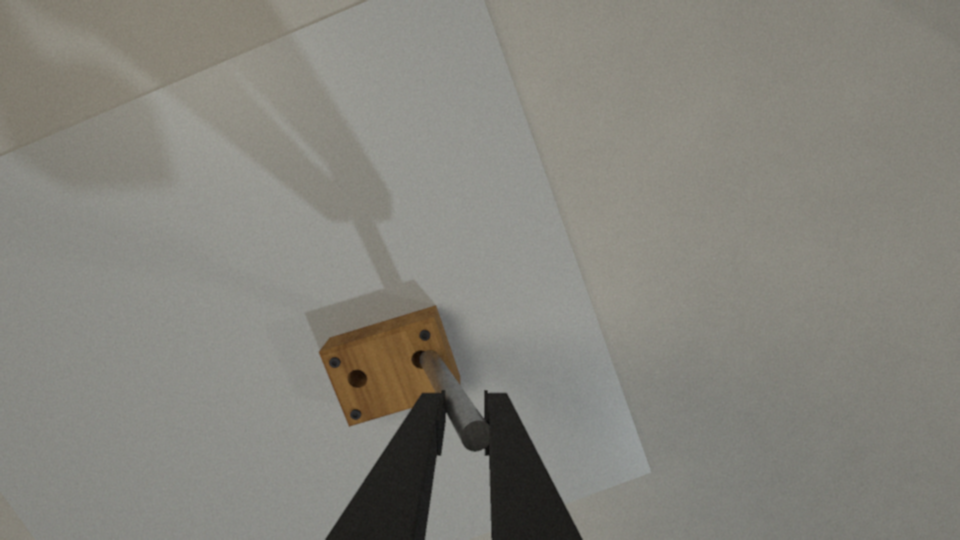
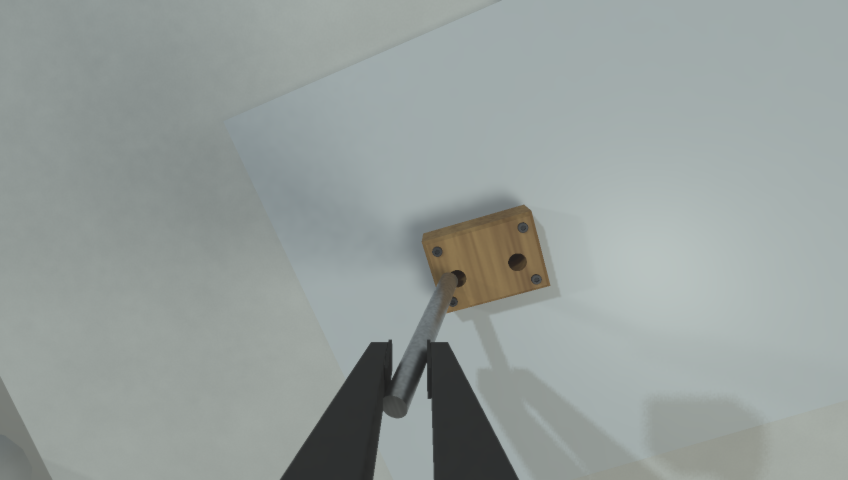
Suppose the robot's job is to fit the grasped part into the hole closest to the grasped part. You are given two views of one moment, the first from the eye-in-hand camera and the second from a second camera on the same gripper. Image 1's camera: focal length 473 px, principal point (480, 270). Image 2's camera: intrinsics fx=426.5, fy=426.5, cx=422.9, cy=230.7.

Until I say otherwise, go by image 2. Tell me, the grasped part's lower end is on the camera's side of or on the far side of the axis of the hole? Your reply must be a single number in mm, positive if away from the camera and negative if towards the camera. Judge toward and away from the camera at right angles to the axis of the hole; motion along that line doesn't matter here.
0.1
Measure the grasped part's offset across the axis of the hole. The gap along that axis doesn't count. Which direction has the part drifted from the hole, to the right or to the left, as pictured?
It has drifted to the left.
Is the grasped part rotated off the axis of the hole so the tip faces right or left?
Right
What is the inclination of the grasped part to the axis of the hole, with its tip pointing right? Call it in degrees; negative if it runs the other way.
13
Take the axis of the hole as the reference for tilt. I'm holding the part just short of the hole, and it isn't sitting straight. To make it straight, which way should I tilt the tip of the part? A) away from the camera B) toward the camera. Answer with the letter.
A
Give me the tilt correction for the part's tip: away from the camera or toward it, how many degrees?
Away from the camera, 7°
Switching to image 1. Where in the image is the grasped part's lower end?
(429, 359)
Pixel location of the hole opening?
(421, 359)
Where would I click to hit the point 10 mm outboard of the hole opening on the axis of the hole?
(419, 370)
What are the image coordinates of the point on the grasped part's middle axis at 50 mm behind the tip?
(455, 401)
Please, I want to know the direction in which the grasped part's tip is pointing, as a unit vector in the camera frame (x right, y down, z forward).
[-0.25, -0.06, 0.97]
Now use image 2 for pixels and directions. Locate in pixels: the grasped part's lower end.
(449, 280)
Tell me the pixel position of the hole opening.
(457, 278)
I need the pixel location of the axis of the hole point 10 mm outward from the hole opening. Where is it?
(458, 286)
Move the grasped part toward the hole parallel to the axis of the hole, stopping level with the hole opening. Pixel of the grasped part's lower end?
(449, 279)
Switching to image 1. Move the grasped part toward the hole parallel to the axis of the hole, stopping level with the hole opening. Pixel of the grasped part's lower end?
(429, 358)
